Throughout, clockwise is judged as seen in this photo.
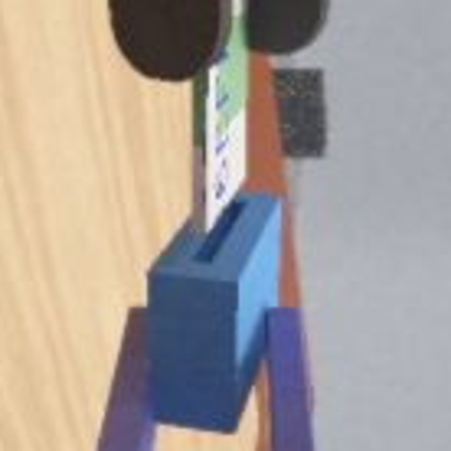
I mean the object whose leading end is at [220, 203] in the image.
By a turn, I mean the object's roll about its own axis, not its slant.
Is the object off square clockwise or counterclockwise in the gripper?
Counterclockwise
